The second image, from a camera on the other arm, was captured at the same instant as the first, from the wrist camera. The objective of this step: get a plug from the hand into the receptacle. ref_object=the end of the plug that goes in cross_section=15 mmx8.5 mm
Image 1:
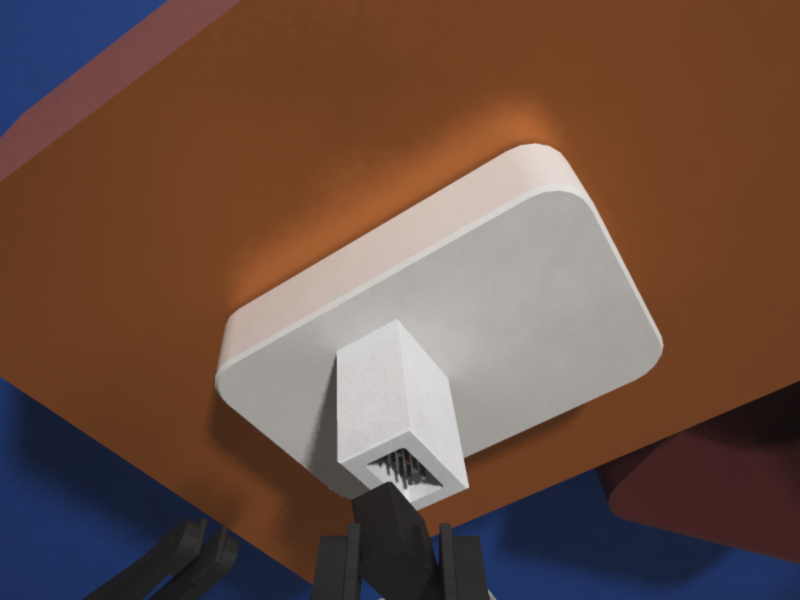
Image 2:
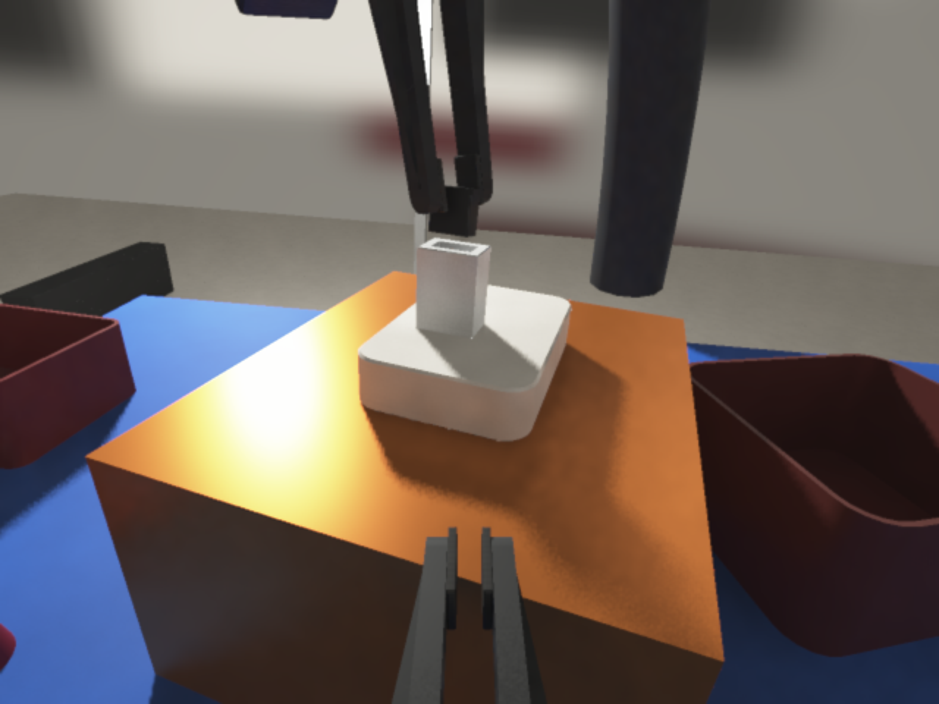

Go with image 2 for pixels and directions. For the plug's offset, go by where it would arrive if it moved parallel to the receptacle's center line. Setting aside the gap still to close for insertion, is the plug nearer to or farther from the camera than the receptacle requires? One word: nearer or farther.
nearer
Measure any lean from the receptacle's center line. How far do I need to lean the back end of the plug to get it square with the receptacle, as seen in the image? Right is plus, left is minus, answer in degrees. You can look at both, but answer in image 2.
-2°
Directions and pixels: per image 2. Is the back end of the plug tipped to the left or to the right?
right
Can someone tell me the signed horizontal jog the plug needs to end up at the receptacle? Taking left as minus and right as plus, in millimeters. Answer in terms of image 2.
+1.2 mm
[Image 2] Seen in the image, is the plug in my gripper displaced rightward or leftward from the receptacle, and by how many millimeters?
Leftward, 1.2 mm
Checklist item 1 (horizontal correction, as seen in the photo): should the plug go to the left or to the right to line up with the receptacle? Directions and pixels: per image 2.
Right
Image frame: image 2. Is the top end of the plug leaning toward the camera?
No
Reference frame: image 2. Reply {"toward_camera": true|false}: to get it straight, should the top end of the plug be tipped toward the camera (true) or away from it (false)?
{"toward_camera": true}
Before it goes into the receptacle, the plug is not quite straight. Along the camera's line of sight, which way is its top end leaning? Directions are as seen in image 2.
Away from the camera
